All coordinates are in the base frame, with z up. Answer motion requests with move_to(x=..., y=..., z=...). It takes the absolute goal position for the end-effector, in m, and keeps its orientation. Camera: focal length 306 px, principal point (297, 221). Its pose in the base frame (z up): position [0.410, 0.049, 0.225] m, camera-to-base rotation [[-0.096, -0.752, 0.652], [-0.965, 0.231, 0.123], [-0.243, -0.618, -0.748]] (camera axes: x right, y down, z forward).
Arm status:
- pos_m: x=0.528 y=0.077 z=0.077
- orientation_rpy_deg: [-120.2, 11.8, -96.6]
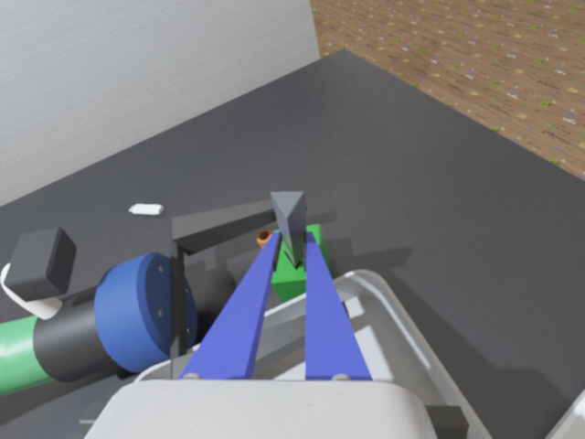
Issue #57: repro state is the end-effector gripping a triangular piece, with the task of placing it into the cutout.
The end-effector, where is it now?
x=0.528 y=0.077 z=0.077
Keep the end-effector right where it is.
move_to(x=0.528, y=0.077, z=0.077)
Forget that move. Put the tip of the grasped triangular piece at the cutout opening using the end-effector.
move_to(x=0.528, y=0.077, z=0.074)
